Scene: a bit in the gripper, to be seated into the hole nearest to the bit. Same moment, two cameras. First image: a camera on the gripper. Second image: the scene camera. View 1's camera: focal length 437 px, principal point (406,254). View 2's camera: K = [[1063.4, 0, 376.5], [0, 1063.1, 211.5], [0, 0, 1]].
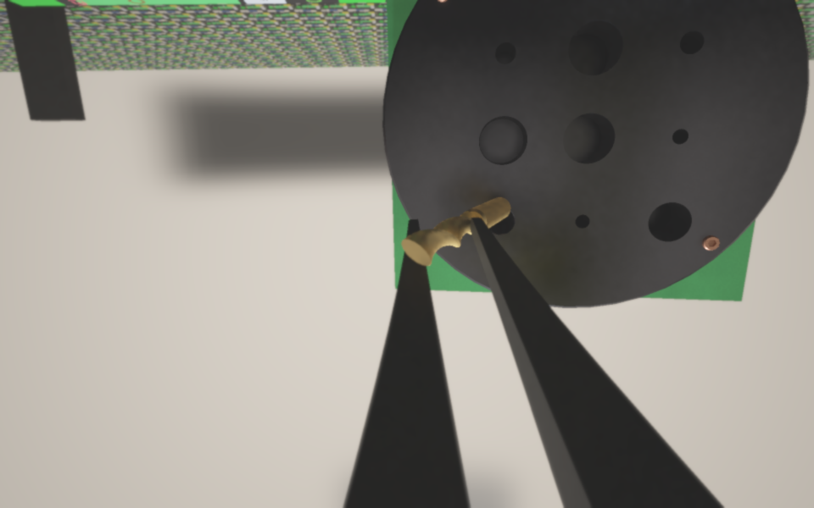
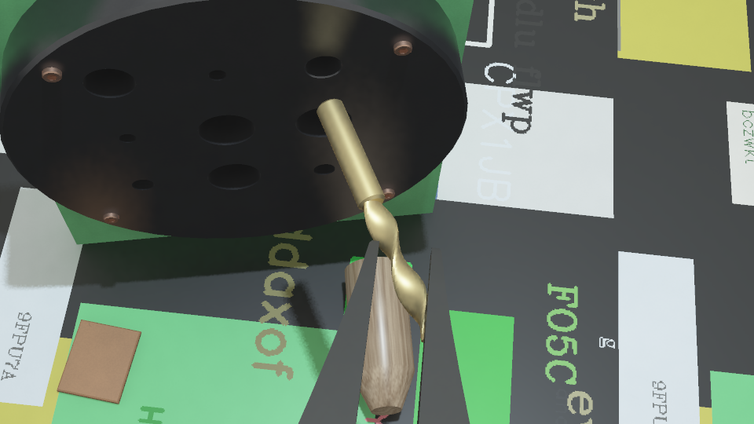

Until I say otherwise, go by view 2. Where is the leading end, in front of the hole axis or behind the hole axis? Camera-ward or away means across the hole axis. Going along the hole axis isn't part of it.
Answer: behind

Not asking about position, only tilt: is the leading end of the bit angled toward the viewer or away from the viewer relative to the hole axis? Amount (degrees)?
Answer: 1° toward

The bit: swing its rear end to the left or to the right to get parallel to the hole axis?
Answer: left
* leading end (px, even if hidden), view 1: (500,207)
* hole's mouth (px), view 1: (500,220)
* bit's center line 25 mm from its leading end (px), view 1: (484,216)
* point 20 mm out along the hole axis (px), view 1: (502,228)
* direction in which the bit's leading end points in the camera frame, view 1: [0.42, -0.22, 0.88]
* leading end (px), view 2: (328,105)
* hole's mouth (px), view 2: (323,67)
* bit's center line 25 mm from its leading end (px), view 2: (355,165)
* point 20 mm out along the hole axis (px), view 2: (329,117)
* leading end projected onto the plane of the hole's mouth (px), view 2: (325,79)
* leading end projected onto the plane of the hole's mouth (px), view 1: (499,204)
